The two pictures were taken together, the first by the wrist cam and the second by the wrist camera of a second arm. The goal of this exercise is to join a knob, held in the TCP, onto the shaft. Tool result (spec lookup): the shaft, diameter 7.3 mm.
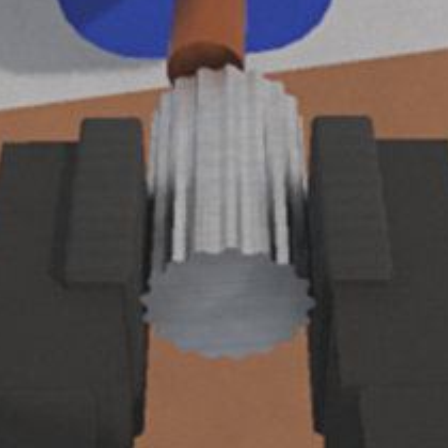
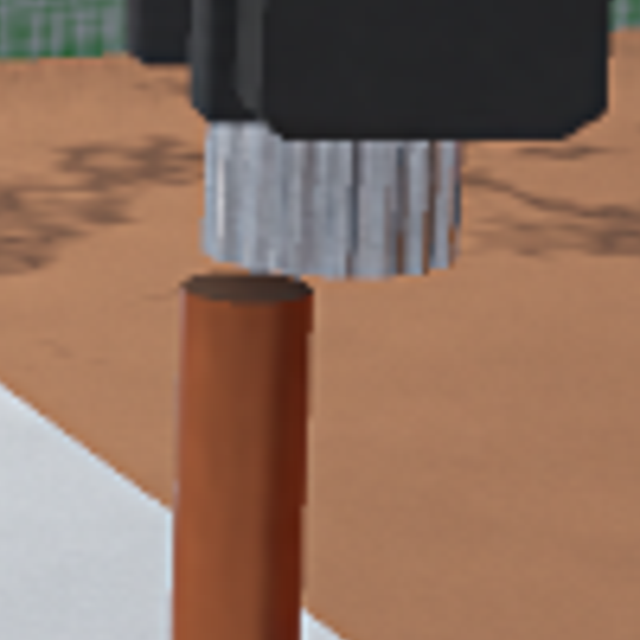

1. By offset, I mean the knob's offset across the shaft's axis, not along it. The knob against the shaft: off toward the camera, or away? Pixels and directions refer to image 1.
away
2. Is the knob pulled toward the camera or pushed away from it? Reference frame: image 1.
pushed
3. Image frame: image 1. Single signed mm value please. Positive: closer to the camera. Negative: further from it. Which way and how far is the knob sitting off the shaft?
-5
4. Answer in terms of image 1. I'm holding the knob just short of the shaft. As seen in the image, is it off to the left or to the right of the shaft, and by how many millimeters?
To the right, 2 mm
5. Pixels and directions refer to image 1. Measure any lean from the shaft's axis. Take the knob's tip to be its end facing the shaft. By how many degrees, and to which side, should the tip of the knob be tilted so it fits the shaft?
2° to the right
